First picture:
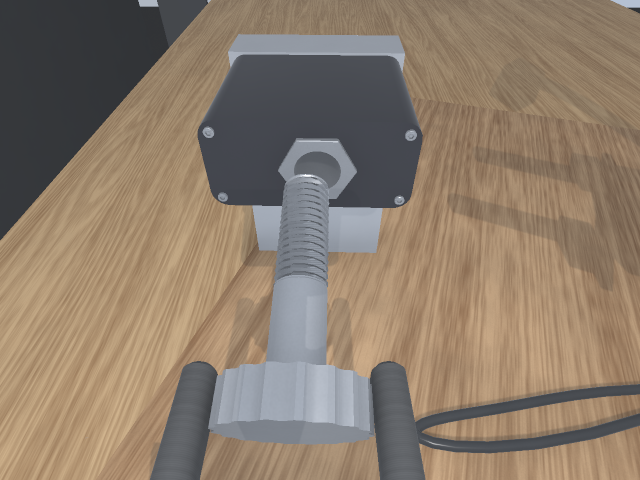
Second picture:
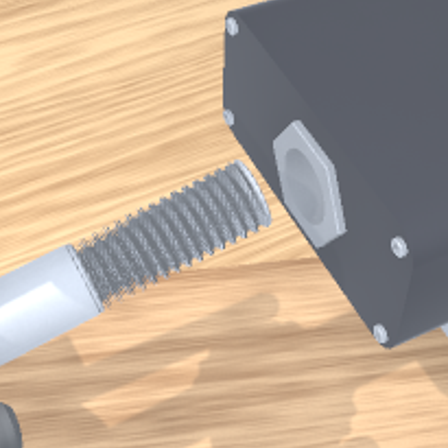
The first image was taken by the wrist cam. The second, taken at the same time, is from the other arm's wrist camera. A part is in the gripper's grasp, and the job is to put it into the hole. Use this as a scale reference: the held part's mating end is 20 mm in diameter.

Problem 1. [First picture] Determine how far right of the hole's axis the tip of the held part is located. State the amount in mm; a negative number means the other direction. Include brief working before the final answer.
Leading end at [306, 188], hole at [317, 172]
Gap along the axis ≈ 12.3 mm
Pushed straight in, it lands at [308, 172]
Its miss has a component of 9.2 px left
Scale that way ≈ 2.2 px/mm
Offset = 9.2 / 2.2 = 4.2 mm
Answer: -4.2

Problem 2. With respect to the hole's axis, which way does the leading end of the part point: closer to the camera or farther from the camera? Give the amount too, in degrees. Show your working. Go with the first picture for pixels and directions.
Leading end at [306, 188]
50 mm back along its center line: [300, 293]
If it were straight, that would be at [298, 276]
The difference has a component of 18.5 px farther from the camera
At about 1.82 px/mm, that's 18.5 / 1.82 = 10.2 mm
Its tail end leans asin(10.2 / 50) = 12° that way, so its leading end points closer to the camera
Answer: 12 degrees closer

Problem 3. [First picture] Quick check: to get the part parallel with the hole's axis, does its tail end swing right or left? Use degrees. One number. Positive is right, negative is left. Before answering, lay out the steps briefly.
Leading end at [306, 188]
50 mm back along its center line: [300, 293]
If it were straight, that would be at [298, 276]
The difference has a component of 2.9 px right
At about 2.87 px/mm, that's 2.9 / 2.87 = 1.0 mm
Its tail end leans asin(1.0 / 50) = 1° that way, so its leading end points left
Answer: -1
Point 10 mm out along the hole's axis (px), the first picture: [316, 185]
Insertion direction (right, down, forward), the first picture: [0.03, -0.69, 0.72]
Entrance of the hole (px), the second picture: [304, 186]
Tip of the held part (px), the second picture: [254, 191]
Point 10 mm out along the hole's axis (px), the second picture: [270, 199]
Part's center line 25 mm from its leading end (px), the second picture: [168, 235]
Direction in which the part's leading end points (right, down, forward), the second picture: [0.86, -0.44, 0.24]
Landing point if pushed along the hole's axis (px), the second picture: [296, 176]

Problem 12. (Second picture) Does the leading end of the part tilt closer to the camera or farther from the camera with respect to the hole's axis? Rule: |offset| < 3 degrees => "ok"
Closer

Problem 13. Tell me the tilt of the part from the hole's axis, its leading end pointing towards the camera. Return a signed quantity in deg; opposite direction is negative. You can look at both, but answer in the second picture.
9
